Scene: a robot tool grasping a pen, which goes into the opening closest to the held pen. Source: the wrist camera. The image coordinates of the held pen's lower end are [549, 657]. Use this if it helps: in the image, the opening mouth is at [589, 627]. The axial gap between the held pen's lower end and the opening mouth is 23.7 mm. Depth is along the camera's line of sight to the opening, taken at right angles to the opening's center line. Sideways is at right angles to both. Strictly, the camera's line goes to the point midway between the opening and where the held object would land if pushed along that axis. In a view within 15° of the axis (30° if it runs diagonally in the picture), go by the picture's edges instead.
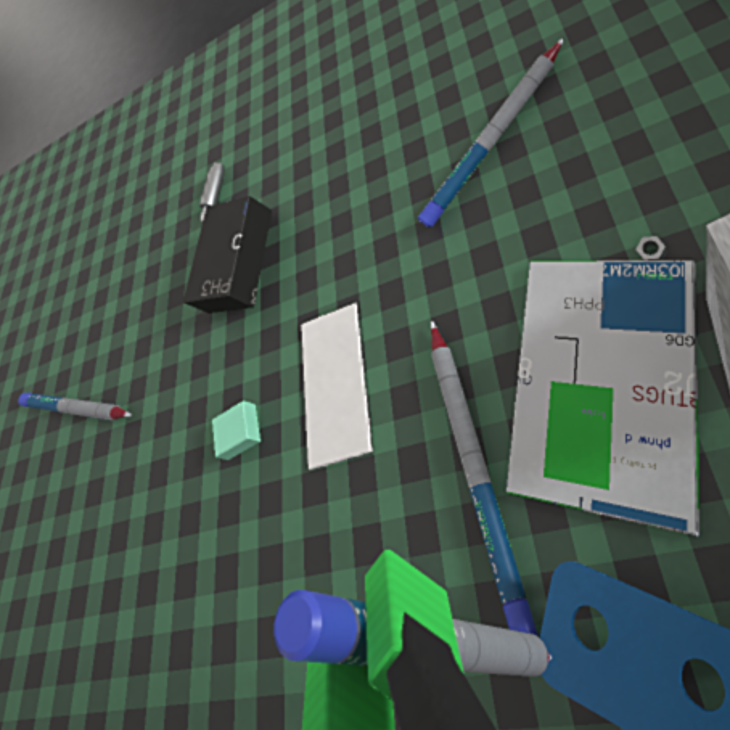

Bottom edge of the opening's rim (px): [595, 651]
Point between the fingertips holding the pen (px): [377, 621]
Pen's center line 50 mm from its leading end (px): [479, 648]
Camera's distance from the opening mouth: 25.2 cm
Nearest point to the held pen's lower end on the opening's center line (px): [563, 630]
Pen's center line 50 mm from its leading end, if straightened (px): [472, 672]
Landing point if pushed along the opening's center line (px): [576, 652]

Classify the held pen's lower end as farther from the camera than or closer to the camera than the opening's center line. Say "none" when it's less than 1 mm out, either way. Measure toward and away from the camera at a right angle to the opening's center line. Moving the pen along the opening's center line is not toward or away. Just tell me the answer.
Farther

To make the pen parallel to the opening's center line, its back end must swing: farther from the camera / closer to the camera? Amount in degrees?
Farther, 3°

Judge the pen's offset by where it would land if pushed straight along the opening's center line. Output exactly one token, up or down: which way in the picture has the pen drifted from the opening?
down

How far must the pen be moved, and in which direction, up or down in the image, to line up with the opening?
5.2 mm up

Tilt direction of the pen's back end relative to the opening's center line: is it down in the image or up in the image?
Up

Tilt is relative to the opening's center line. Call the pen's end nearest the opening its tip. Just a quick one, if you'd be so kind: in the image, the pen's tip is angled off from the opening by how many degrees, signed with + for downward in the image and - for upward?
+5°
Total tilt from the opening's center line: 6°
